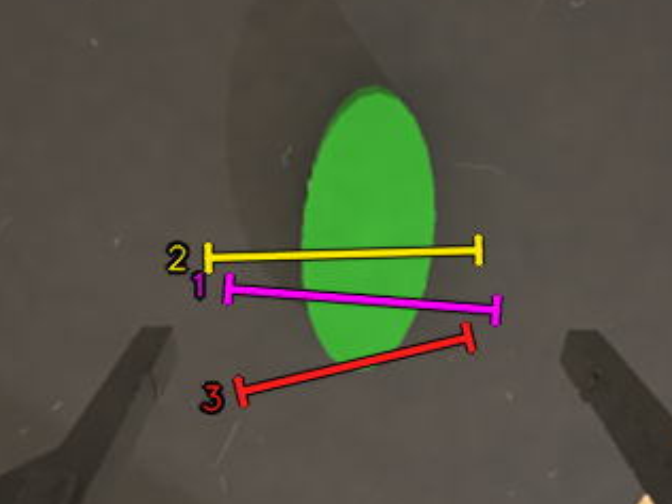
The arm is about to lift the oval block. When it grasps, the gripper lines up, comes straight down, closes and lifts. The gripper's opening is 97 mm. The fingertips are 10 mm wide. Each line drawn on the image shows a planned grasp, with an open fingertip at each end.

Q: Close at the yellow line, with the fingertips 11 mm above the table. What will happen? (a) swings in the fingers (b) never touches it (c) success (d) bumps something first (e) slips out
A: c
